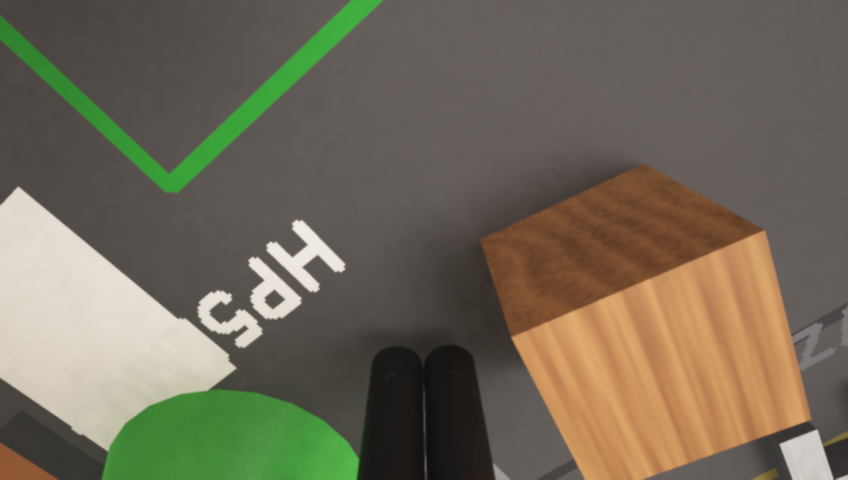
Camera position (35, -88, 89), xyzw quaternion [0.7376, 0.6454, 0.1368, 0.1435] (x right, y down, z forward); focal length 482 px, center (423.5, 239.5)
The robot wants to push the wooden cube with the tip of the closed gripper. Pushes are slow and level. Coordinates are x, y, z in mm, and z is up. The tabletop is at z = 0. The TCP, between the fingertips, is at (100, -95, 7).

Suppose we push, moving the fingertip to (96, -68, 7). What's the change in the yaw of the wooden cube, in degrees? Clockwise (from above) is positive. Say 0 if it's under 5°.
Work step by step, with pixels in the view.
The push goes from (423, 377) to (552, 342).
In the view, it goes mostly right.
The center of mass is at (621, 316). Projected to the push's height, it's at (601, 289).
The push's line passes below the center of mass.
Pushing right, below the center of mass, turns it counterclockwise.
Answer: -21
